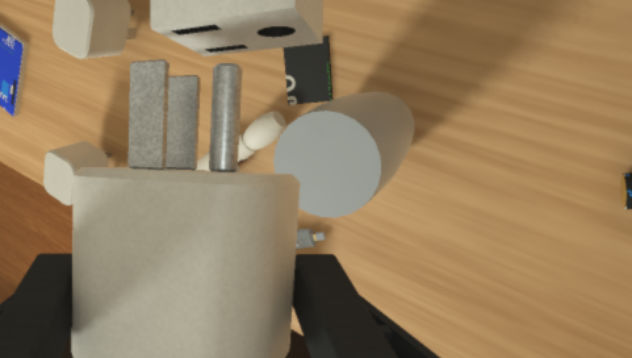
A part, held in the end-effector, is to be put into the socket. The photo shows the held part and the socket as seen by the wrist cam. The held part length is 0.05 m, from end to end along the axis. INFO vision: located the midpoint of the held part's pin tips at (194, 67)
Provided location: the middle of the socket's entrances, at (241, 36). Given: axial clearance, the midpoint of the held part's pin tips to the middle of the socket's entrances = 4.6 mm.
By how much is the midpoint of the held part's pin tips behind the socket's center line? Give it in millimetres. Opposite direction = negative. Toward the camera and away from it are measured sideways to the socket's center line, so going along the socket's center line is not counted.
1.1
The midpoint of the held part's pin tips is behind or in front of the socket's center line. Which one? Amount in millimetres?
behind, 1.1 mm
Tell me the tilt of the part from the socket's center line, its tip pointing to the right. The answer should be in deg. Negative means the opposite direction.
2
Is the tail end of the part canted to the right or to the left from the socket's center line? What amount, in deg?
left, 2°
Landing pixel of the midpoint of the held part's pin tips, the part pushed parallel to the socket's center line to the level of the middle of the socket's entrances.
(195, 38)
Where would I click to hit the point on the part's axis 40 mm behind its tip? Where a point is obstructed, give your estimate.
(186, 298)
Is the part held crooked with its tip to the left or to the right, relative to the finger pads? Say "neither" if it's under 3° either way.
neither
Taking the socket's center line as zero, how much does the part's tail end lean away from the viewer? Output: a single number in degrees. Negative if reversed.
0
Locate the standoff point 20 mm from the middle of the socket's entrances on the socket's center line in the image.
(239, 159)
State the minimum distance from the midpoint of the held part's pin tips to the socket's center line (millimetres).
7.7 mm
